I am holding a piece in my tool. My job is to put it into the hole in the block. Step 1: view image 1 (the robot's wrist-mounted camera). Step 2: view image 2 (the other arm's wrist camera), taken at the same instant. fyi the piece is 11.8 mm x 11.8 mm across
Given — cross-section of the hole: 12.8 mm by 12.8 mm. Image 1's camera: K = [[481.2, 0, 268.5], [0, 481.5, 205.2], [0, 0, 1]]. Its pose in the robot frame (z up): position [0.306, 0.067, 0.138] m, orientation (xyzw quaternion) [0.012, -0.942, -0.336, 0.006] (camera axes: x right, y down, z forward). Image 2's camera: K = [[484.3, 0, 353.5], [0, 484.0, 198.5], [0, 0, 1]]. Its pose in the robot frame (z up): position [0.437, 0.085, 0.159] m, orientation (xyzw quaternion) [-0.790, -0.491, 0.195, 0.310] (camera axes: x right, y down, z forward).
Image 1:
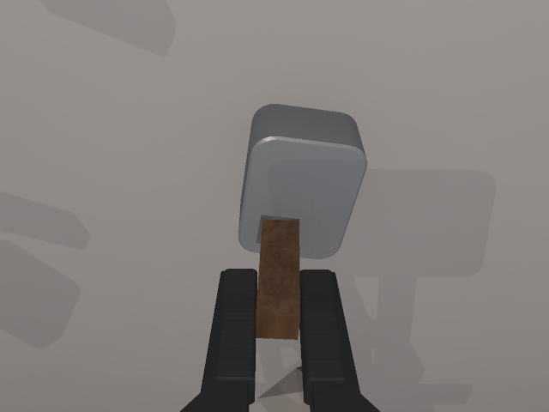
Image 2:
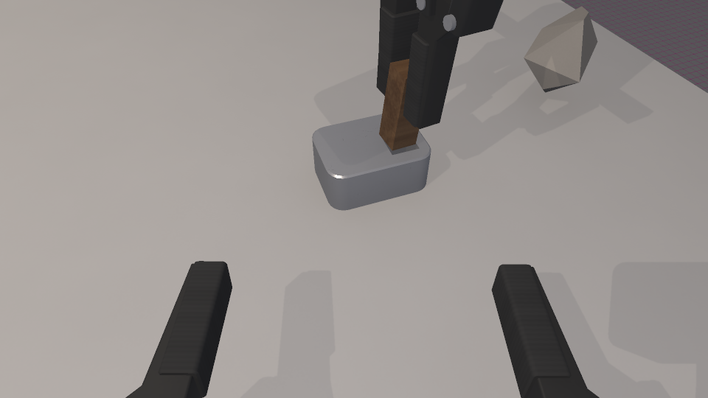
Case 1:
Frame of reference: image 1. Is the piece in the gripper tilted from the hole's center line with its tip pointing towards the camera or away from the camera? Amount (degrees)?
4 deg towards
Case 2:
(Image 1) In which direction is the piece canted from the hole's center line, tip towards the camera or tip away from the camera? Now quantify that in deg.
4 deg towards
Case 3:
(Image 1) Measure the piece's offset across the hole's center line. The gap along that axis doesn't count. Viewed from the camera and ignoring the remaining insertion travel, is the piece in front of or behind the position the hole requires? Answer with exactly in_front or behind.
in_front
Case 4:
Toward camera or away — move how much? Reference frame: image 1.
1.1 mm away from the camera.
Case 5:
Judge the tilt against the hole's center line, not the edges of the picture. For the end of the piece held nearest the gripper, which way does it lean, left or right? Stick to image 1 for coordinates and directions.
left
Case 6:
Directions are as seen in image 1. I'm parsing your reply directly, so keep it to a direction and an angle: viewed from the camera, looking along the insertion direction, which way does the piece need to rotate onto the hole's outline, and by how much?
clockwise 8°
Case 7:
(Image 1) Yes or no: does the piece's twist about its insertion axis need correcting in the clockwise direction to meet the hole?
Yes
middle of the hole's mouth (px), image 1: (277,231)
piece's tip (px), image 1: (280,232)
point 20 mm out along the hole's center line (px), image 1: (278,276)
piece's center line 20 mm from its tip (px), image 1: (278,281)
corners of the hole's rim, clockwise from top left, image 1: (261,214), (300,219), (293,247), (255,243)
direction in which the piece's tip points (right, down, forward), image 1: [0.04, -0.69, 0.72]
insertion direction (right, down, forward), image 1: [0.00, -0.63, 0.77]
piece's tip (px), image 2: (397,139)
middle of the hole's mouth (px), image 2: (400,142)
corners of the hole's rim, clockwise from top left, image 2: (381,136), (407,130), (419,148), (392,155)
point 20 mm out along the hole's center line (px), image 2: (403,105)
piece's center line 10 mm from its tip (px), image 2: (400,120)
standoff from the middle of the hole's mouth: 1.8 mm
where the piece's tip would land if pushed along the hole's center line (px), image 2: (396,142)
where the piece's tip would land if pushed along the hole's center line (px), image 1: (280,228)
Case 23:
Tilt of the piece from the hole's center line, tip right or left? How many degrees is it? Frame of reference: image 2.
5 deg left
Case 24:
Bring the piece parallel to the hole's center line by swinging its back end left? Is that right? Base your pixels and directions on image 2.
yes
